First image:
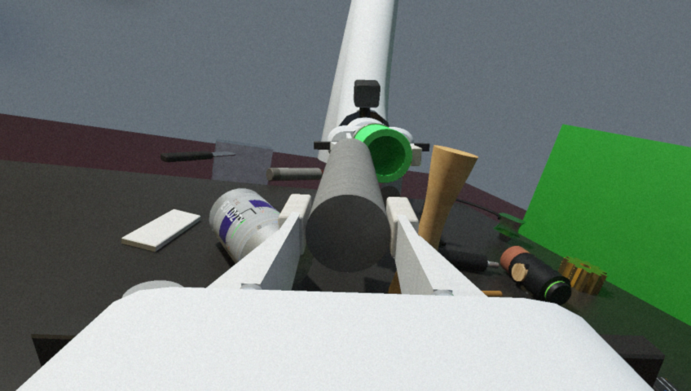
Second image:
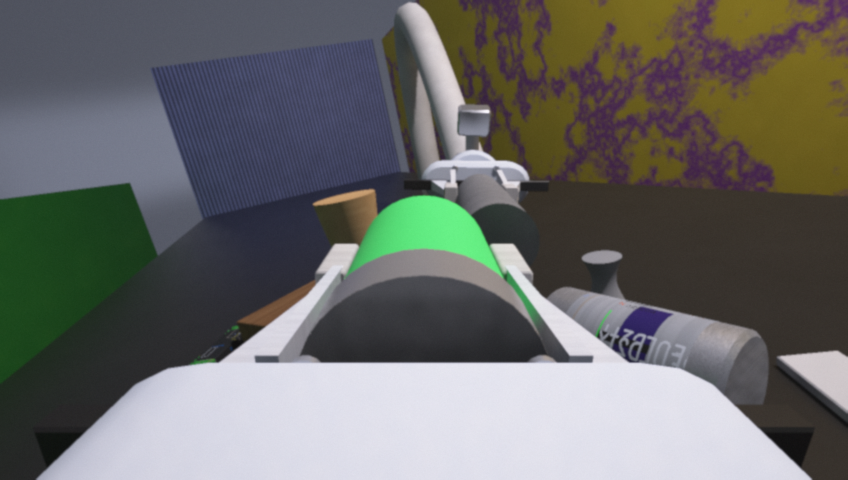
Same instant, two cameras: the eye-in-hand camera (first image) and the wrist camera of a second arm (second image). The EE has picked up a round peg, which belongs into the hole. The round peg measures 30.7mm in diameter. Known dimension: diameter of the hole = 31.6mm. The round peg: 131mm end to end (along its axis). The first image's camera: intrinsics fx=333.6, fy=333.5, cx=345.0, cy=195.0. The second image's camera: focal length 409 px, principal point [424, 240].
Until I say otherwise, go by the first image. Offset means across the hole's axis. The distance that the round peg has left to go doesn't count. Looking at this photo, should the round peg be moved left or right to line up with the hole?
It should be moved right.
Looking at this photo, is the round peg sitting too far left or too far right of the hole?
It's sitting too far left.
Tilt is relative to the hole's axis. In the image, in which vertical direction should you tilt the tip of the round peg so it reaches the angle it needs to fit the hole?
Down
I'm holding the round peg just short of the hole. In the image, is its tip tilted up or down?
Up
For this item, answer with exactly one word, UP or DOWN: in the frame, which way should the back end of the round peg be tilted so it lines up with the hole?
UP
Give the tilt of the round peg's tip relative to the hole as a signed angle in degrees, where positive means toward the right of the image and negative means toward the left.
+4°
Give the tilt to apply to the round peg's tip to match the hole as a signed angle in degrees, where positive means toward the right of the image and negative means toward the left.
-4°
